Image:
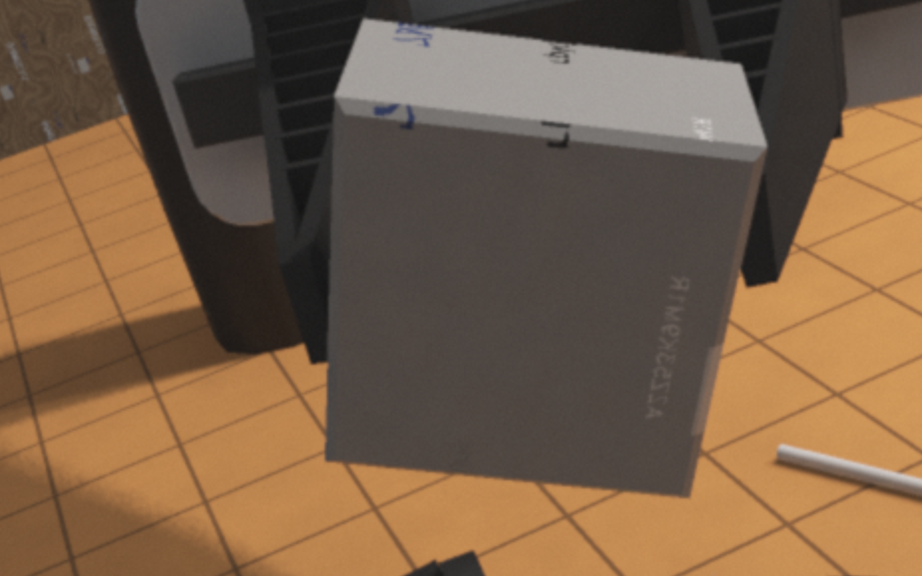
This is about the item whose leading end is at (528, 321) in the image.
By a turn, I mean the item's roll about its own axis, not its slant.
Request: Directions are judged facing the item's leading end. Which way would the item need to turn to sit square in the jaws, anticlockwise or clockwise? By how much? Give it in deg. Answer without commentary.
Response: 18° anticlockwise

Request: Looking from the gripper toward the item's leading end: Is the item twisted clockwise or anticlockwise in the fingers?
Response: anticlockwise

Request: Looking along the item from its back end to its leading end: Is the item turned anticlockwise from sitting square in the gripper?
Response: yes
